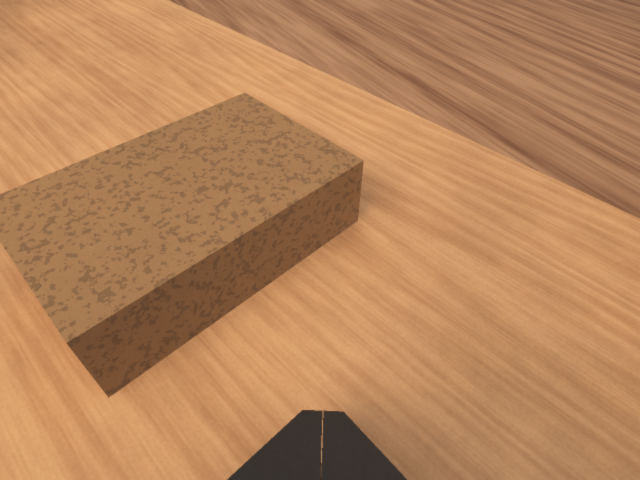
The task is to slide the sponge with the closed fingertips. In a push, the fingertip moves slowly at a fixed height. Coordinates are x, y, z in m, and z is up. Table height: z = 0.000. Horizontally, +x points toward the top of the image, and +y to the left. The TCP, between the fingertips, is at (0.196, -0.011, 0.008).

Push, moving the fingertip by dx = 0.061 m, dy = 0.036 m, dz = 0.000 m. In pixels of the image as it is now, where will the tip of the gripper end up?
(207, 239)

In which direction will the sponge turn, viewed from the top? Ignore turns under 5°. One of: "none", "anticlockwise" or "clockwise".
none

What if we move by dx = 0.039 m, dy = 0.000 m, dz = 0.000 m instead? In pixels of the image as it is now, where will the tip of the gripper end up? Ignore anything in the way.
(321, 296)

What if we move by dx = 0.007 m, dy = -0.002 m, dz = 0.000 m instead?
(330, 410)
